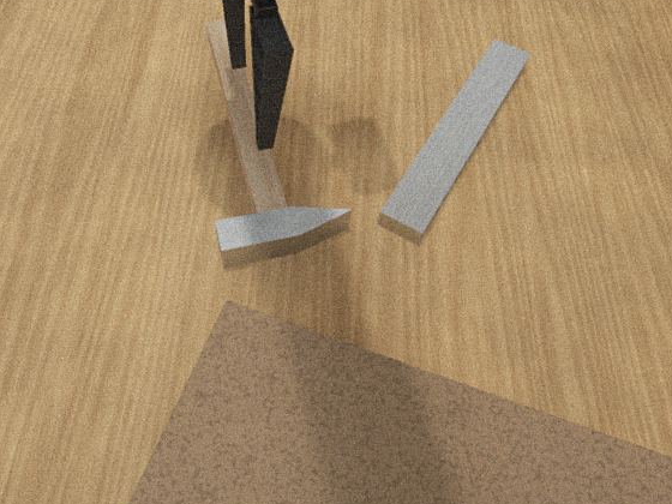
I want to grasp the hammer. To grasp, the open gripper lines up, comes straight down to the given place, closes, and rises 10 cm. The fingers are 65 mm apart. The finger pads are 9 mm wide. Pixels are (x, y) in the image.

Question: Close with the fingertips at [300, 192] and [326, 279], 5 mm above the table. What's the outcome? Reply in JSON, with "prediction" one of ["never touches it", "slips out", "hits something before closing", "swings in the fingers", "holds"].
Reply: {"prediction": "holds"}
